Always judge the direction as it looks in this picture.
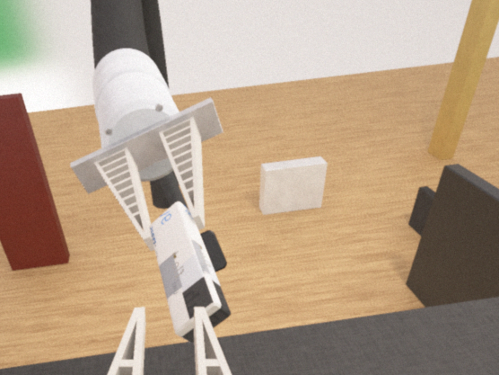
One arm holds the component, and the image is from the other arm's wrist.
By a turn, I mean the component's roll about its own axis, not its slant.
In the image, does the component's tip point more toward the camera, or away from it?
toward

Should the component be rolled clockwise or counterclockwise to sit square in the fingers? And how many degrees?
21° clockwise

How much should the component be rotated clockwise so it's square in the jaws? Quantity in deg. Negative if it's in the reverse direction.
21
